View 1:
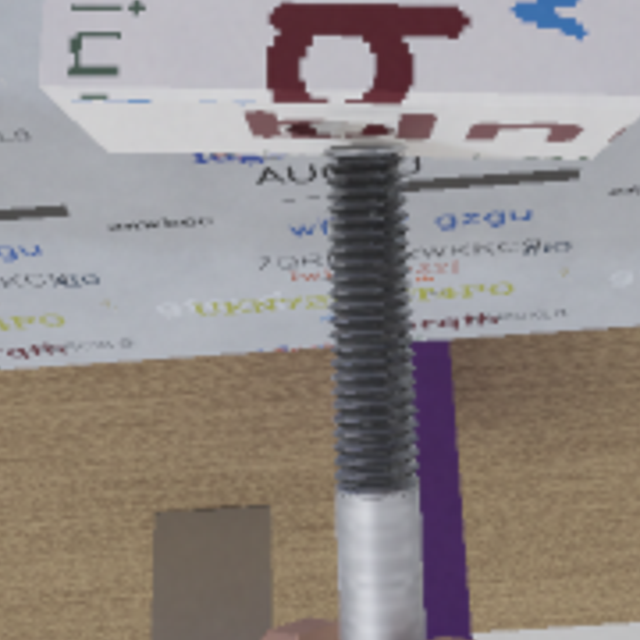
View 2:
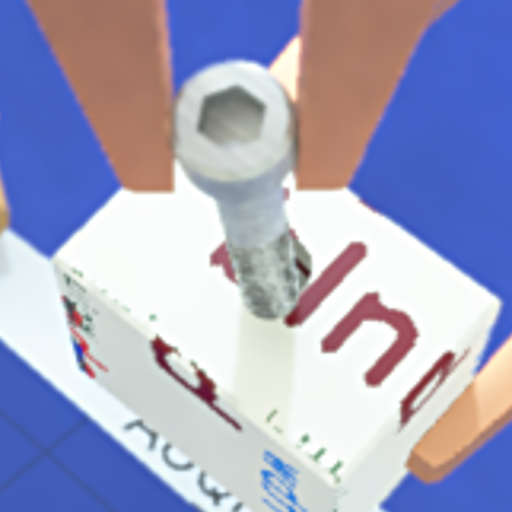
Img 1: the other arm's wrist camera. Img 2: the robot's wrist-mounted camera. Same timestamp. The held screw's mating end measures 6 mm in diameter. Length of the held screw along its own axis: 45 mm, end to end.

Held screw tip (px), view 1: [365, 146]
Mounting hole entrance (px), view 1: [339, 129]
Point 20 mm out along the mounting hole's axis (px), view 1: [334, 434]
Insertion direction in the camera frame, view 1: [0.01, -0.97, 0.22]
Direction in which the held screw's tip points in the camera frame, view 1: [-0.04, -1.00, 0.04]
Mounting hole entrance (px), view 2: [276, 265]
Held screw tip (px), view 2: [270, 293]
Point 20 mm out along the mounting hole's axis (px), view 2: [280, 163]
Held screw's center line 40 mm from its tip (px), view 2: [236, 142]
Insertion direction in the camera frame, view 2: [0.01, 0.44, 0.90]
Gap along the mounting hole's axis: 0.7 mm
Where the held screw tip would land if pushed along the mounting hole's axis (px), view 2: [270, 296]
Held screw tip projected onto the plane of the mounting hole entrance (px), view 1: [365, 136]
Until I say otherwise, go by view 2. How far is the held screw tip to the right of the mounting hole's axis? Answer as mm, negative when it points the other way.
-0.5
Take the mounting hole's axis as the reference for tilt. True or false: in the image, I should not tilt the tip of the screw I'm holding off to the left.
False
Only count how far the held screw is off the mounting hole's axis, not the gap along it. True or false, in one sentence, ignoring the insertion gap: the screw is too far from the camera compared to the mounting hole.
False, it is not too far from the camera.
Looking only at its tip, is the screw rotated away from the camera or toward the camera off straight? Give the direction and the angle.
Away from the camera, 10.2°
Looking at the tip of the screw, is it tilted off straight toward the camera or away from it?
Away
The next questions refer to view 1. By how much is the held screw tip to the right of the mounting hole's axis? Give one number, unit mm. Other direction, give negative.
1.8
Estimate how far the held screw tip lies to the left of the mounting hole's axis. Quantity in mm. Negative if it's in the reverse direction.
-1.8
